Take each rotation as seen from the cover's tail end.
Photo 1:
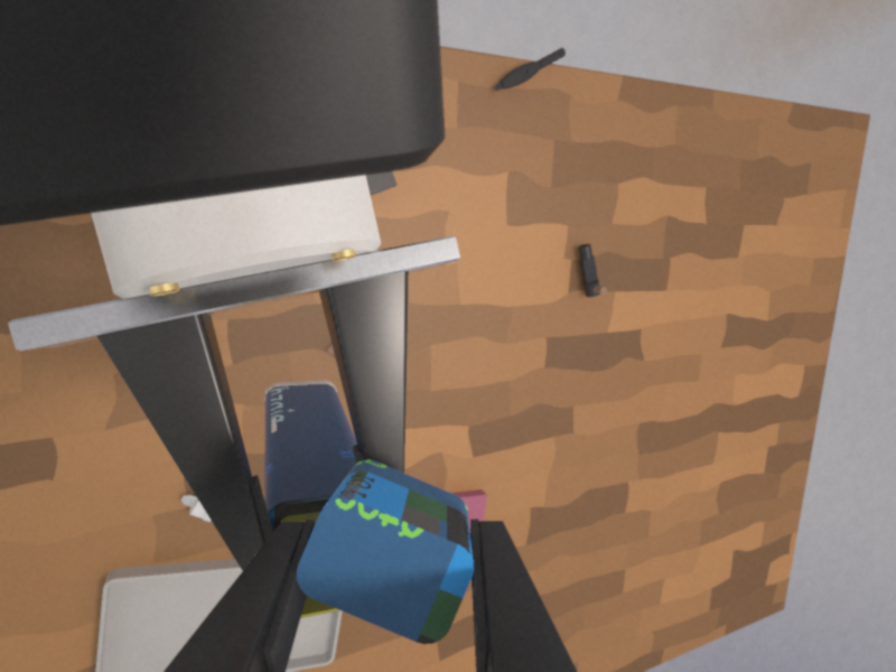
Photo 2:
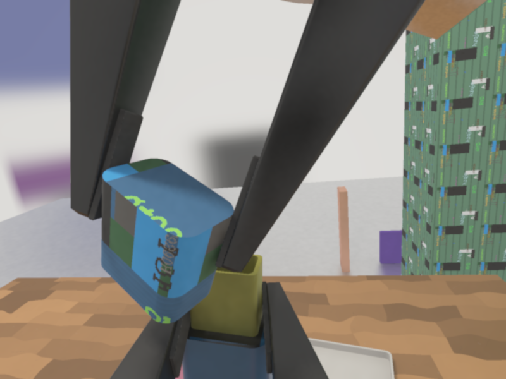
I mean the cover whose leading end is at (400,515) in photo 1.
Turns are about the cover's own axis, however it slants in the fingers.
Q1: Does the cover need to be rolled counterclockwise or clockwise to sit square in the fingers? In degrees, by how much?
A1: counterclockwise, 23 deg
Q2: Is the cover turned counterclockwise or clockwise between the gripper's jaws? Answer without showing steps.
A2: clockwise
